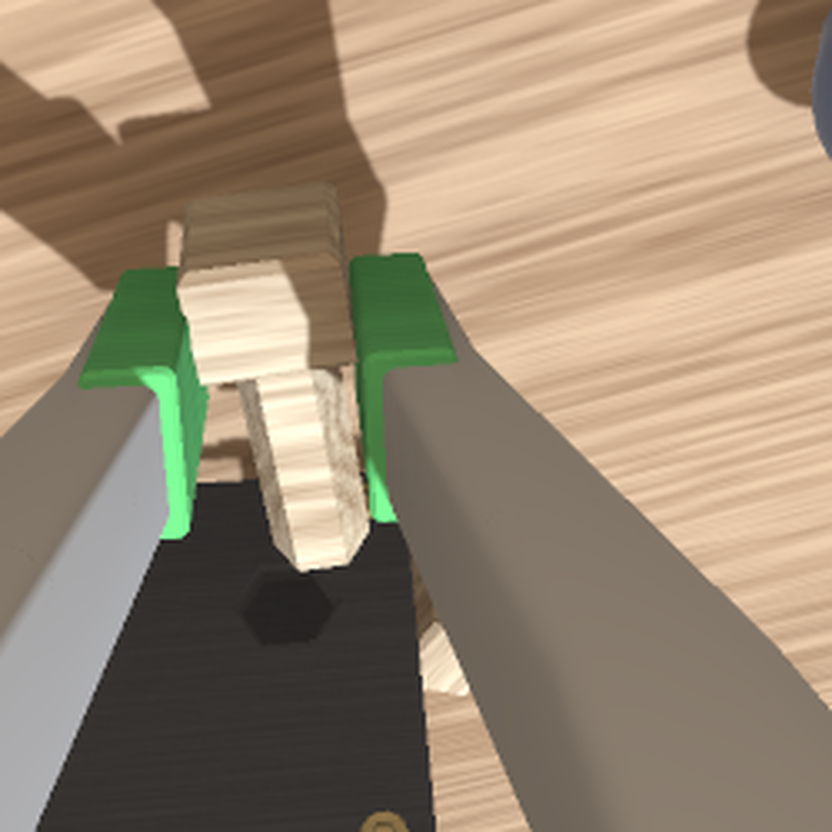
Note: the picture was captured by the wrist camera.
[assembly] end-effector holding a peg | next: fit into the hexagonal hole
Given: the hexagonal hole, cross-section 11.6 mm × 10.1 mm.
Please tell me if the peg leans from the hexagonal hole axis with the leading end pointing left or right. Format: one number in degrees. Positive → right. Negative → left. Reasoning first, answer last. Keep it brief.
Leading end at (322, 537)
30 mm back along its center line: (278, 326)
If it were straight, that would be at (310, 355)
The difference has a component of 28.4 px left
At about 10.02 px/mm, that's 28.4 / 10.02 = 2.8 mm
Its back end leans asin(2.8 / 30) = 5° that way, so its leading end points right
So: +5

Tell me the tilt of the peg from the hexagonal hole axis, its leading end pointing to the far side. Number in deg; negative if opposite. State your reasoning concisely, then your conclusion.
Leading end at (322, 537)
30 mm back along its center line: (278, 326)
If it were straight, that would be at (310, 355)
The difference has a component of 35.6 px to the far side
At about 7.12 px/mm, that's 35.6 / 7.12 = 5.0 mm
Its back end leans asin(5.0 / 30) = 10° that way, so its leading end points to the near side
So: -10

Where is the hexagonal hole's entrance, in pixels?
(288, 602)

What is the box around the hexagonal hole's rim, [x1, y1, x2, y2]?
[241, 565, 334, 641]

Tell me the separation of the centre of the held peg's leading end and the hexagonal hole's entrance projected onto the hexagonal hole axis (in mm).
10.9 mm

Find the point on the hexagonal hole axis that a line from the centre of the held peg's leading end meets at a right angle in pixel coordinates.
(282, 547)

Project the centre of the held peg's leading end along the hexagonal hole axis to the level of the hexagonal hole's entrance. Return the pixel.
(325, 592)
